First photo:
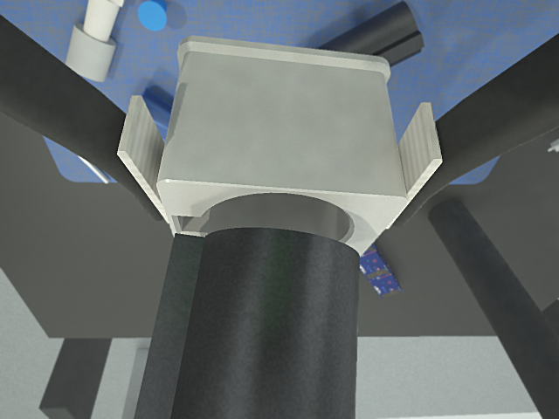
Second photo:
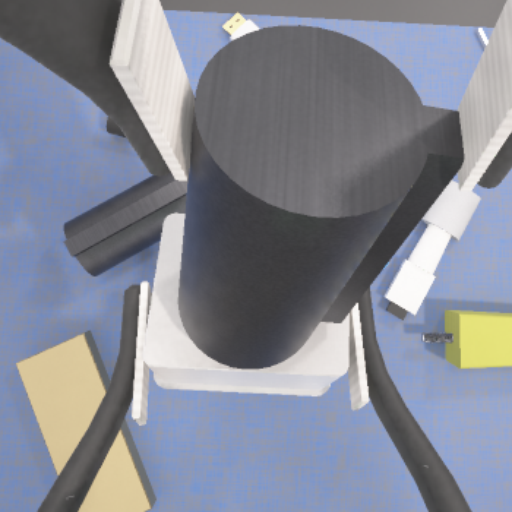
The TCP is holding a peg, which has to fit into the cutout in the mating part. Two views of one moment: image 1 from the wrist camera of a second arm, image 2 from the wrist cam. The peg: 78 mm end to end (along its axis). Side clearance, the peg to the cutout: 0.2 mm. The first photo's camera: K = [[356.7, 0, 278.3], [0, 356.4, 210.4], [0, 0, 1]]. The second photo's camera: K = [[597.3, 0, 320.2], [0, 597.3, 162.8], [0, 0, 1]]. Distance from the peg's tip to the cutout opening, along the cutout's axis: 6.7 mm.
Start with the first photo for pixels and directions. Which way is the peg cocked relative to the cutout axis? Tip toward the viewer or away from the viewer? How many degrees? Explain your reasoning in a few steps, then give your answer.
If it were straight, the peg would be seen about 68° from end-on
It's seen about 76° from end-on
Its rear end leans 76 - 68 = 8° away from the viewer, so its tip points toward the viewer
=> 8° toward

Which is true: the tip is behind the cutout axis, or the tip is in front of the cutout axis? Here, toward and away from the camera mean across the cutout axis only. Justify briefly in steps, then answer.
The first photo: tip at (280, 252), cutout at (276, 232)
The second photo: tip at (250, 297), cutout at (253, 291)
Let g be the gap along the axis, d the offset away from the first photo's camera, and s the offset to the right in the first photo
s ≈ 1.1 mm
In the first photo it looks 4.8 mm out along the axis: 0.91 g + 0.42 d = 4.8
In the second photo it looks -1.6 mm out along the axis: 0.24 g + 0.95 d - 0.19 s = -1.6
Solving: g = 6.7 mm, d = -3.2 mm
=> in front

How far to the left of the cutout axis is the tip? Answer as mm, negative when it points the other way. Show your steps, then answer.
Tip at (280, 252), cutout at (276, 232)
Gap along the axis ≈ 6.7 mm
Pushed straight in, it lands at (281, 227)
Its miss has a component of 4.6 px to the right
Scale that way ≈ 4.02 px/mm
Offset = 4.6 / 4.02 = 1.1 mm
=> -1.1
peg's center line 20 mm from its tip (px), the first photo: (271, 342)
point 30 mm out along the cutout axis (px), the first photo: (274, 360)
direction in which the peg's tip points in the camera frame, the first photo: [0.11, -0.93, 0.35]
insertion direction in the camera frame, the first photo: [0.01, -0.88, 0.47]
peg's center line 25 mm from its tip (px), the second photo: (264, 256)
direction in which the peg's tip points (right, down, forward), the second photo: [-0.22, 0.54, 0.81]
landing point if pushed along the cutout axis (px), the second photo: (249, 303)

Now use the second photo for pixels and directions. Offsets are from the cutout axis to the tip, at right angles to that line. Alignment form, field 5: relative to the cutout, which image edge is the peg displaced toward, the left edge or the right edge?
Left edge
